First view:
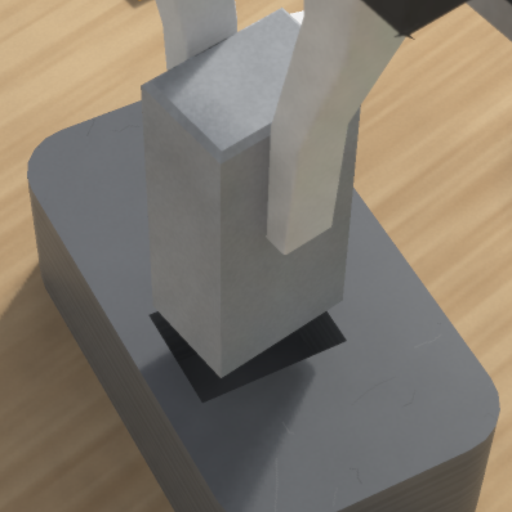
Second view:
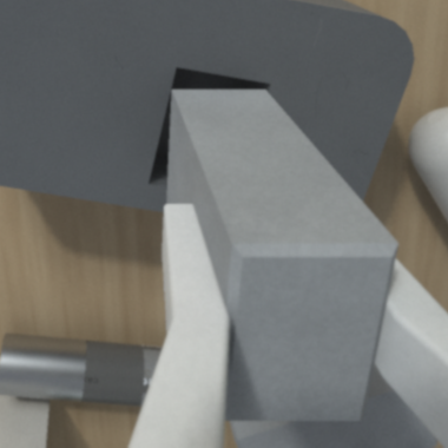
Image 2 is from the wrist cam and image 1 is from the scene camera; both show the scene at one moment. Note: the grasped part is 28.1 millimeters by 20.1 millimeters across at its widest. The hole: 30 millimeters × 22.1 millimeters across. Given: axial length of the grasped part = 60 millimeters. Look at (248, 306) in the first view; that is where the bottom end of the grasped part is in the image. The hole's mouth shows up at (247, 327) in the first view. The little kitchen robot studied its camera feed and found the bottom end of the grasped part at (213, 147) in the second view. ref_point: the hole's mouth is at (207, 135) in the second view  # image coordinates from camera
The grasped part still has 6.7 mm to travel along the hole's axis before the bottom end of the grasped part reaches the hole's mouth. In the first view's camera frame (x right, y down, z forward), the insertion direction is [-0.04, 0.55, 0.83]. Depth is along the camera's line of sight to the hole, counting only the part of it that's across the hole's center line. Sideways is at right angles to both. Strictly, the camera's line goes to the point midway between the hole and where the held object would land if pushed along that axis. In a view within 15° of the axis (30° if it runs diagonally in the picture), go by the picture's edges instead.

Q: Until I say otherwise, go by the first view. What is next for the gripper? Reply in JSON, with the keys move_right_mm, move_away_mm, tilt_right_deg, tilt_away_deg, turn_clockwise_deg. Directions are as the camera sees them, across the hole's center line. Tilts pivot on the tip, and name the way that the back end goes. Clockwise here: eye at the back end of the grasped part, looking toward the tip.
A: {"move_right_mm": 0.0, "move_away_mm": 0.0, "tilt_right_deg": 0, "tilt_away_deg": 0, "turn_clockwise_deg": 10}
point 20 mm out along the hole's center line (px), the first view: (249, 262)
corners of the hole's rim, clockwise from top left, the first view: (148, 315), (290, 256), (347, 340), (202, 403)
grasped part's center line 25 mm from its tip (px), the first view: (249, 220)
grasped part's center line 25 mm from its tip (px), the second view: (239, 203)
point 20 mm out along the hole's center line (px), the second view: (226, 174)
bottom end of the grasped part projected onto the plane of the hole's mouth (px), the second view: (207, 135)
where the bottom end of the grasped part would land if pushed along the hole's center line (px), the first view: (247, 327)
